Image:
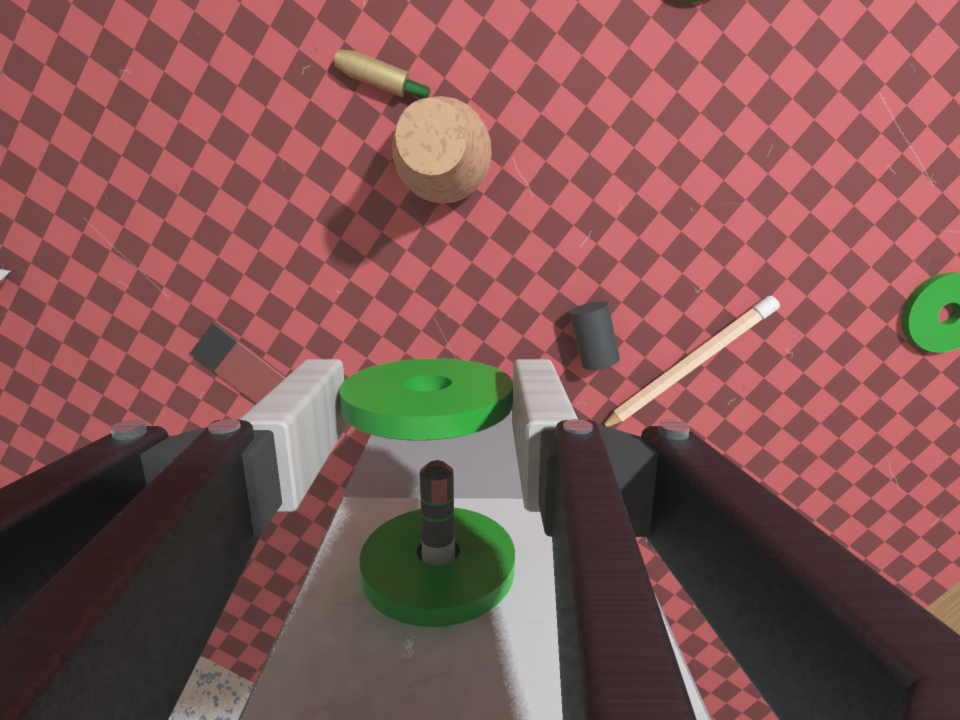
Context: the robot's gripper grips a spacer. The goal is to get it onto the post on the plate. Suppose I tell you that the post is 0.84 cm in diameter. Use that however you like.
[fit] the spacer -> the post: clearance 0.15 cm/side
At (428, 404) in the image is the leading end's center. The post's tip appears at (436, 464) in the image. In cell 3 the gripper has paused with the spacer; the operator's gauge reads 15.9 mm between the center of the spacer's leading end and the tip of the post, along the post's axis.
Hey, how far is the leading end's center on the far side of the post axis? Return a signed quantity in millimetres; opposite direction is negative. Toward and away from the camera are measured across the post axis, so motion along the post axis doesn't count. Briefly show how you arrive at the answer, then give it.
Leading end at (428, 404), post at (436, 464)
Gap along the axis ≈ 15.9 mm
Pushed straight on, it lands at (429, 464)
Its miss has a component of 0.9 px further from the camera
Scale that way ≈ 1.98 px/mm
Offset = 0.9 / 1.98 = 0.5 mm
Answer: +0.5
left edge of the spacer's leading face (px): (342, 407)
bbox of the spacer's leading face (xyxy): [341, 377, 512, 440]
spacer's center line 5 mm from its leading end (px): (427, 384)
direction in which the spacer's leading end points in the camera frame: [0.00, 0.96, 0.29]
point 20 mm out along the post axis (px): (435, 388)
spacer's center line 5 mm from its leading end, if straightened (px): (427, 384)
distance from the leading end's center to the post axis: 1.7 mm
